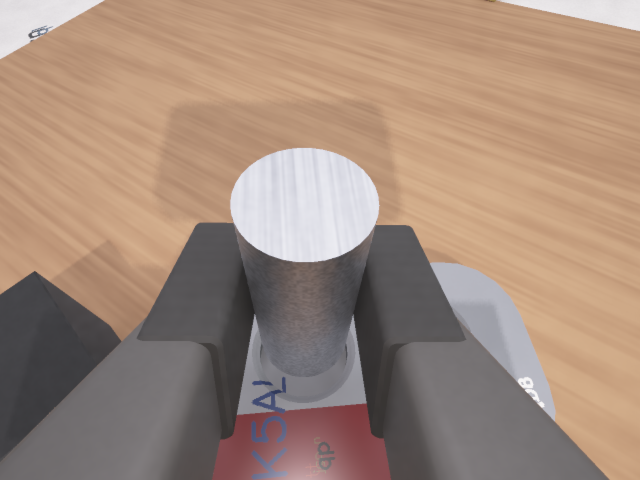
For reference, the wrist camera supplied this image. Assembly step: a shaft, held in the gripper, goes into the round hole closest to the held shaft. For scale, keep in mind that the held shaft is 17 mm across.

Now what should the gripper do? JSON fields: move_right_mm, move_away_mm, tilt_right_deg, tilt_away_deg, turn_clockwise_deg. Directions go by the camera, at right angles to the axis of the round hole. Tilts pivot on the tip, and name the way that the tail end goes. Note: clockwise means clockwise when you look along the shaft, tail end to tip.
{"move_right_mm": 0.0, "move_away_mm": -0.6, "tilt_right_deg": 0, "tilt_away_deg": 0, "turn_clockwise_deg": 0}
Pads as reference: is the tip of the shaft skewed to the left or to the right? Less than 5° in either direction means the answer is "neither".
neither
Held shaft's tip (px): [304, 334]
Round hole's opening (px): [303, 348]
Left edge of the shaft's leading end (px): [261, 333]
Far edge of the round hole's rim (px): [304, 308]
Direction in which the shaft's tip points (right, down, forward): [-0.04, 0.57, 0.82]
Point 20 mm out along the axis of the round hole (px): [304, 308]
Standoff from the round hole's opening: 6.7 mm
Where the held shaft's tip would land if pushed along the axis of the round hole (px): [303, 345]
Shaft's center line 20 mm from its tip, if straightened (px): [304, 287]
